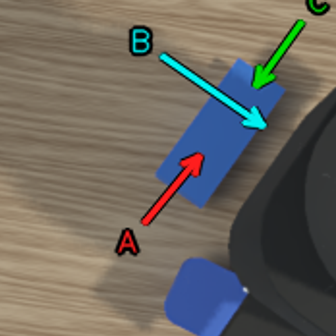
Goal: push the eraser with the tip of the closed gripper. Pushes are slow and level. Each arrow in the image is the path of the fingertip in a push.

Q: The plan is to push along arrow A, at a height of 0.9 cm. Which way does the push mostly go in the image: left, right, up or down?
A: up

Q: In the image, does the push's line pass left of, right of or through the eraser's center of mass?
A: Through it

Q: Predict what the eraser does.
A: It slides along with almost no turn.
